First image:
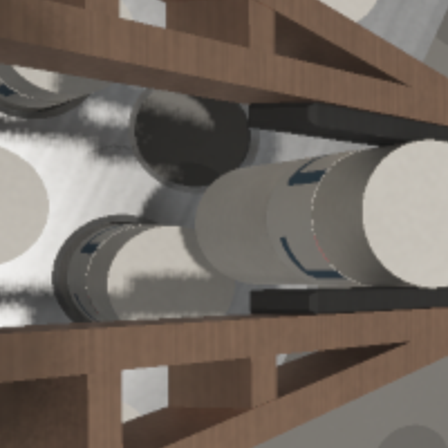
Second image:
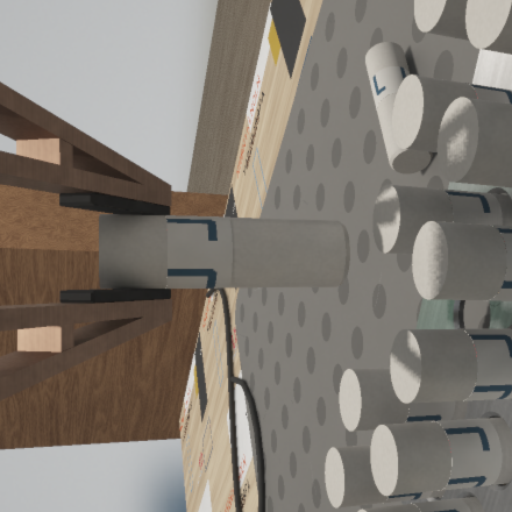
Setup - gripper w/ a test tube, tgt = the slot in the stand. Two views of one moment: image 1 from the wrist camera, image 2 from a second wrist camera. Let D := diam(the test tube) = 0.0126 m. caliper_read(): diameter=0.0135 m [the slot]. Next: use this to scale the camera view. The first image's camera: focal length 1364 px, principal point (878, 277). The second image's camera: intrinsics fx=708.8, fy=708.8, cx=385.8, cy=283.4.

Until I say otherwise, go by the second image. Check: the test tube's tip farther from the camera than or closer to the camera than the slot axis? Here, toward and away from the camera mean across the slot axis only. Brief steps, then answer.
The second image: tip at (341, 253), slot at (470, 315)
The first image: tip at (254, 225), slot at (196, 132)
Let g be the gap along the axis, d the offset away from the second image's camera, and s the offset downward in the second image
s ≈ -11.5 mm
In the second image it looks 24.4 mm out along the axis: 0.86 g + 0.51 d + 0.02 s = 24.4
In the first image it looks 3.3 mm out along the axis: 0.25 g + 0.94 d + 0.23 s = 3.3
Solving: g = 29.5 mm, d = -1.5 mm
Answer: closer

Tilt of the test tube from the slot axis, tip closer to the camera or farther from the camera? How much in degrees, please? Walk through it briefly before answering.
Tip at (341, 253)
30 mm back along its center line: (176, 252)
If it were straight, that would be at (177, 246)
The difference has a component of 1.4 px farther from the camera
At about 0.78 px/mm, that's 1.4 / 0.78 = 1.8 mm
Its rear end leans asin(1.8 / 30) = 3° that way, so its tip points closer to the camera
Answer: closer, 3°
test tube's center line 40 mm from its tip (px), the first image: (422, 214)
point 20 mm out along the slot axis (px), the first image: (243, 124)
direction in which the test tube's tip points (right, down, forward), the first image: [-0.69, 0.00, 0.72]
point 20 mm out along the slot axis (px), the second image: (382, 314)
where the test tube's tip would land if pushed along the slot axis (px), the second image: (476, 259)
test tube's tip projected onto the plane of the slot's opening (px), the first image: (182, 224)

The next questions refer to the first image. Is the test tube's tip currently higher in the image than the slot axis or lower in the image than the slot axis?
lower

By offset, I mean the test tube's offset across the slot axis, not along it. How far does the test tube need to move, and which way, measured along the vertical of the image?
11.4 mm toward the top
